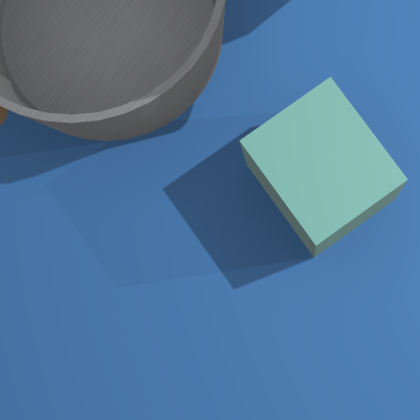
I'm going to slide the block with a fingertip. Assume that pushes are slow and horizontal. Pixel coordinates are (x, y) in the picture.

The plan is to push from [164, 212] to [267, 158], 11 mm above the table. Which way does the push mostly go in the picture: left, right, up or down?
right

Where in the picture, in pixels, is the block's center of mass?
[321, 171]

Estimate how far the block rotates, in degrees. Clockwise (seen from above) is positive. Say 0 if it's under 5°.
24
